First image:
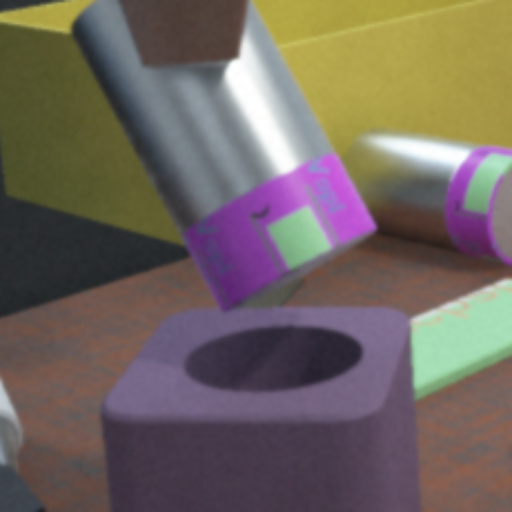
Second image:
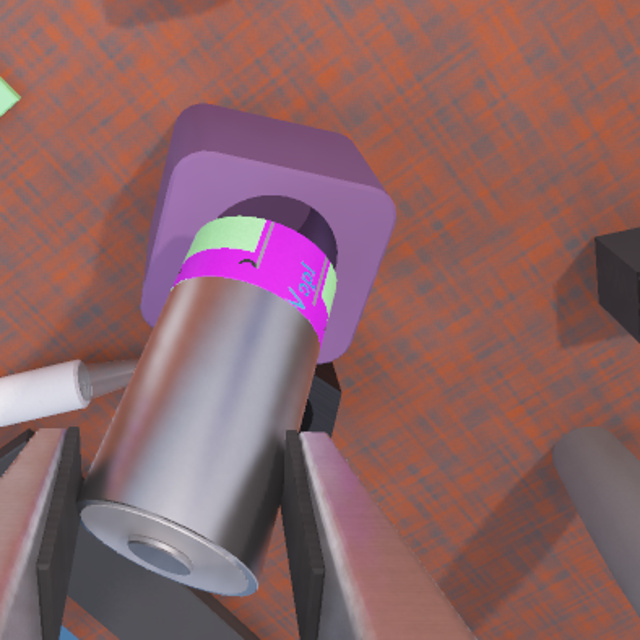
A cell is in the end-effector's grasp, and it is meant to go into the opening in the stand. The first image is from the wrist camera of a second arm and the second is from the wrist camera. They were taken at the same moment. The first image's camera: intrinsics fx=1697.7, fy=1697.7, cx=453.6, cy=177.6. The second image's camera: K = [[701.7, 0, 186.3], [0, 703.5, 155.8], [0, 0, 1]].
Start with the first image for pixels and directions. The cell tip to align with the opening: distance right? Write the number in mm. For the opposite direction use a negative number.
-6
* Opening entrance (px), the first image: (274, 357)
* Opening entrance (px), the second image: (268, 258)
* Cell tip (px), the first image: (300, 272)
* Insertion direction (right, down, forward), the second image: [0.01, -0.34, 0.94]
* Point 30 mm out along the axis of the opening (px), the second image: (284, 327)
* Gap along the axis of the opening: 15 mm
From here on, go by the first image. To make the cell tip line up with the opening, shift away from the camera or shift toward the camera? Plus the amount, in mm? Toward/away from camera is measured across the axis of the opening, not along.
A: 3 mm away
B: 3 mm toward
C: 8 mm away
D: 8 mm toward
B
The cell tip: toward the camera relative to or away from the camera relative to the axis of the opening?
Away
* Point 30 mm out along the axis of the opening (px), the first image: (262, 205)
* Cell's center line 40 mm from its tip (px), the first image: (199, 87)
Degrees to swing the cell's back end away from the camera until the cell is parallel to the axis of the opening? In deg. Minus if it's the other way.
-22
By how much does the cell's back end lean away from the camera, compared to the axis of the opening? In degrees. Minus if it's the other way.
+22
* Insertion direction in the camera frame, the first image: [0.04, 0.96, 0.27]
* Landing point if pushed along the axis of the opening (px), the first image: (306, 348)
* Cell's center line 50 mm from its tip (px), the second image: (184, 486)
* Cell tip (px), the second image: (263, 266)
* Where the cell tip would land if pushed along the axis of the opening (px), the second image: (256, 235)
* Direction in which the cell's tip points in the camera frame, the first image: [0.48, 0.87, -0.05]
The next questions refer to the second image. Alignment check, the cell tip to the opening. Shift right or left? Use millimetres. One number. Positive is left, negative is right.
-2
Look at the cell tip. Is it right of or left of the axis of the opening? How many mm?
Left, 2 mm
